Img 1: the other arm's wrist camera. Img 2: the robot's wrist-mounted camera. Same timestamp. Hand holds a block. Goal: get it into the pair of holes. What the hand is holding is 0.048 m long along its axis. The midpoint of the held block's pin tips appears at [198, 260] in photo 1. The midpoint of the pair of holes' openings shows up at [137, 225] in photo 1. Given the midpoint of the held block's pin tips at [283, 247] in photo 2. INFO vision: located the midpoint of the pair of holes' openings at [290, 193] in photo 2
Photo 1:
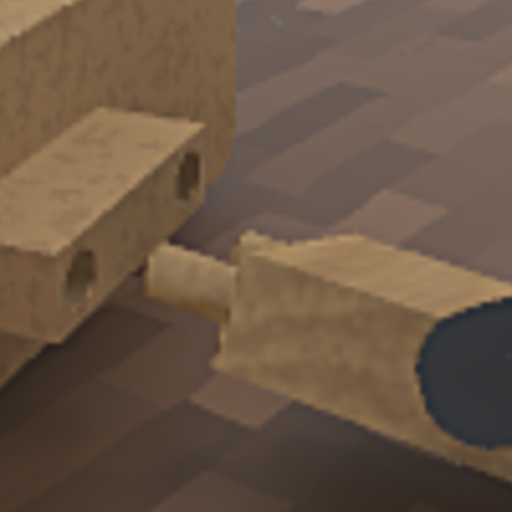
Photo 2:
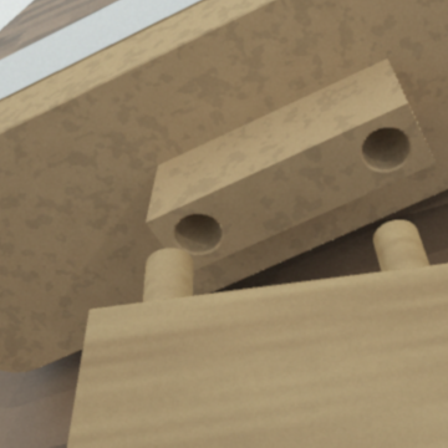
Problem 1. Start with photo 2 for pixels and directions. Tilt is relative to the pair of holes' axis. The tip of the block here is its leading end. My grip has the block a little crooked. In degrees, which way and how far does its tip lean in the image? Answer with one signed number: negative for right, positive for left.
2.4°
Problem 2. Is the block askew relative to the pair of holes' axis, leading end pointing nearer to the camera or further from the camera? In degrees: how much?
7.7 degrees nearer
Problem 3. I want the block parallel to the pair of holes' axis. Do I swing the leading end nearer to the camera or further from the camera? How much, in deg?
7.7 degrees further
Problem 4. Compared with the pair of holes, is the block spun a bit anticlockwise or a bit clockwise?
clockwise
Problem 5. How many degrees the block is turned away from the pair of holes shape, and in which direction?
22.5° clockwise
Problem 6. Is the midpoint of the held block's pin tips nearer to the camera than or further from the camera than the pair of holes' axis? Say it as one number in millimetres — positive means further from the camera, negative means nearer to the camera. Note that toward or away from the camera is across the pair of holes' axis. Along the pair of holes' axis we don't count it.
3
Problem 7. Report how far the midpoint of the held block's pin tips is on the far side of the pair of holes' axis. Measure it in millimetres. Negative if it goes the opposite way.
3
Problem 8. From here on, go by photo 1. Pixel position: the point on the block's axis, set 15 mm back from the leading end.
[314, 301]
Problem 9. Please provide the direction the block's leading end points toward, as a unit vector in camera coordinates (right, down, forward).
[-0.86, -0.27, 0.43]
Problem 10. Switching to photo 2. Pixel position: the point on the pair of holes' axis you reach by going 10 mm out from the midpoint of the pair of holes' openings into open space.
[294, 233]
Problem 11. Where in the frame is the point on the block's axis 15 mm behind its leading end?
[295, 336]
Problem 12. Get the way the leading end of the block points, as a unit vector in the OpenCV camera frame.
[-0.13, -0.55, 0.83]
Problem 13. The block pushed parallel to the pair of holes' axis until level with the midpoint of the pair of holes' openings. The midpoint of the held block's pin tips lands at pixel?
[281, 208]
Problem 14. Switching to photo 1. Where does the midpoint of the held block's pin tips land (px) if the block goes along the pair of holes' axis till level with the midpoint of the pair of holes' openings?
[129, 246]
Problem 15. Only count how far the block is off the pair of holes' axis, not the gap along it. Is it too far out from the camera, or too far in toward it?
Too far in toward the camera, 1 mm.
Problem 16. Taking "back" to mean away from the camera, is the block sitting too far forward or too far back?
too far forward
